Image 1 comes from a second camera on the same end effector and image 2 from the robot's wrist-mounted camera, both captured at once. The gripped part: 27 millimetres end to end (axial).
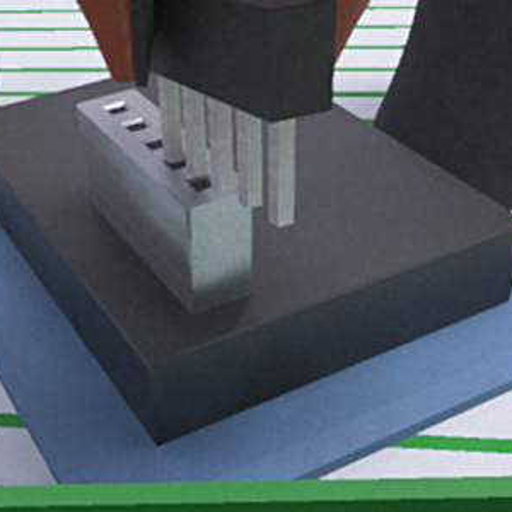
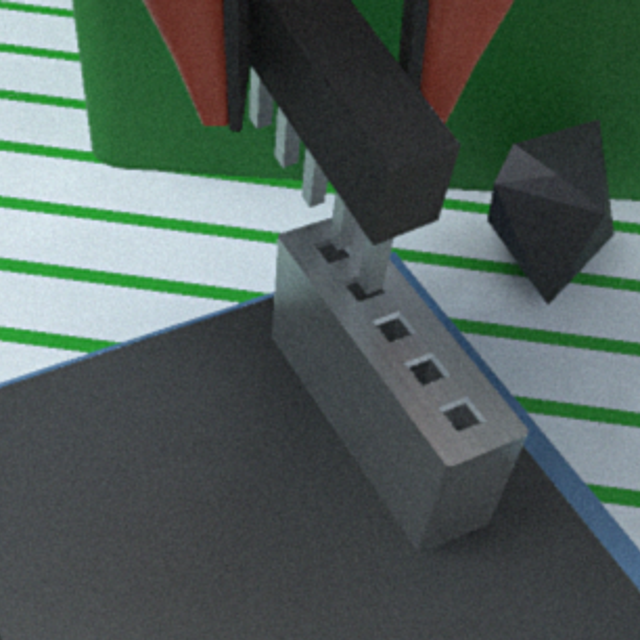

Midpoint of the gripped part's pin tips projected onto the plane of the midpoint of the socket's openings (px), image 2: [311, 215]
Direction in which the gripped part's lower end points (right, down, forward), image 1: [0.06, 0.82, 0.57]
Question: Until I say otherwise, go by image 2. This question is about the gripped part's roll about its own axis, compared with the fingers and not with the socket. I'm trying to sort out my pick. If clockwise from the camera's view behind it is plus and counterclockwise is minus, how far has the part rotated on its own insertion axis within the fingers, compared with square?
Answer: -30°
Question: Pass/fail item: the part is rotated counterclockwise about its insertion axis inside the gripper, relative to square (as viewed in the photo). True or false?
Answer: True
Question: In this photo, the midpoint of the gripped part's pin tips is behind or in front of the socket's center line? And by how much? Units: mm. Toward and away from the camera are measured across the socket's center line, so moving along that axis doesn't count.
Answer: Behind, 19 mm
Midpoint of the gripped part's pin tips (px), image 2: [313, 199]
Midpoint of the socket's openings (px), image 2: [394, 327]
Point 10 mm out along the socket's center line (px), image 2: [406, 268]
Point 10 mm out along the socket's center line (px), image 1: [152, 84]
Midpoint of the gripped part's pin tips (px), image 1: [222, 188]
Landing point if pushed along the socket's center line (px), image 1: [222, 204]
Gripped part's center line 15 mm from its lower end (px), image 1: [218, 82]
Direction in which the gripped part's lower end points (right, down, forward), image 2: [-0.06, 0.41, 0.91]
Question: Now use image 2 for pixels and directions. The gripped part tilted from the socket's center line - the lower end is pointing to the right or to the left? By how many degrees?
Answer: Left, 1 degree
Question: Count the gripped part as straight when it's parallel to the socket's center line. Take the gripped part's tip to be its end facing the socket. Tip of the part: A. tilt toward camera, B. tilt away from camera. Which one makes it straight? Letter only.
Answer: A
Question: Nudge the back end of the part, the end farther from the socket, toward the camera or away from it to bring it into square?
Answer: Away from it
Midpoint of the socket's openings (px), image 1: [157, 142]
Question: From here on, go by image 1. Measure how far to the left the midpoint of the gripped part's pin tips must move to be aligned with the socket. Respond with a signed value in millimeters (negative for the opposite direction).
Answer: 10
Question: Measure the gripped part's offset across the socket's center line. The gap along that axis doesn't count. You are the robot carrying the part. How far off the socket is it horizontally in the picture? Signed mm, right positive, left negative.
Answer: +10 mm
